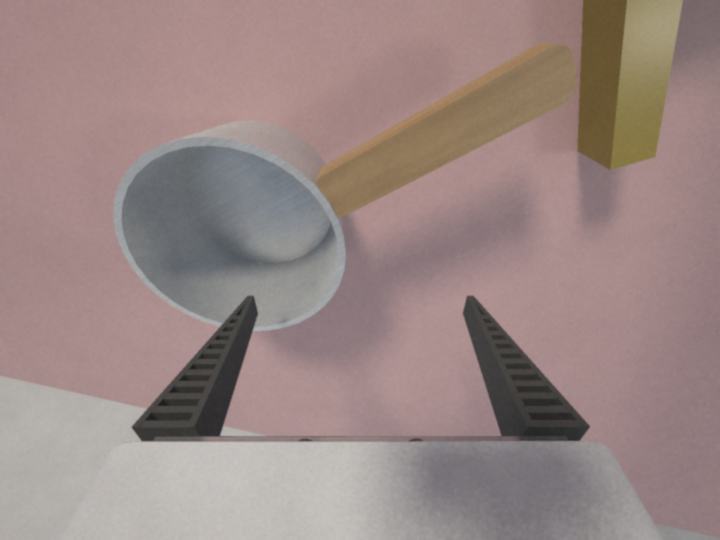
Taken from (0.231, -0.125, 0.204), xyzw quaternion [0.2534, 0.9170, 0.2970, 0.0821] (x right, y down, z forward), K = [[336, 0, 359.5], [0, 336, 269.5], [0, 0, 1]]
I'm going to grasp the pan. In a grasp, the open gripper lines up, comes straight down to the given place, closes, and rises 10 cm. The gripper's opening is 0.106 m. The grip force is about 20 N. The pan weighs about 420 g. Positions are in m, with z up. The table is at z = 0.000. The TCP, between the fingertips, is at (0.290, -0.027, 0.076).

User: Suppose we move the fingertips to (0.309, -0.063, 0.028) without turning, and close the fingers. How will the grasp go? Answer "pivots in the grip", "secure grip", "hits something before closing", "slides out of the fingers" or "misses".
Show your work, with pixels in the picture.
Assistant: Open fingertips: (209, 223) and (390, 222)
Their height above the table: 0.028 m
Way in: clear.
The fingers overlap it by 0.033 m from their tips.
Width at the pads: 0.006 m
Once gripped, the pads press on it head-on.
Weight: about 420 g
Center of mass: (263, 213), 0.045 m horizontally from the middle of where it's gripped
The pads can hold that.
Answer: secure grip
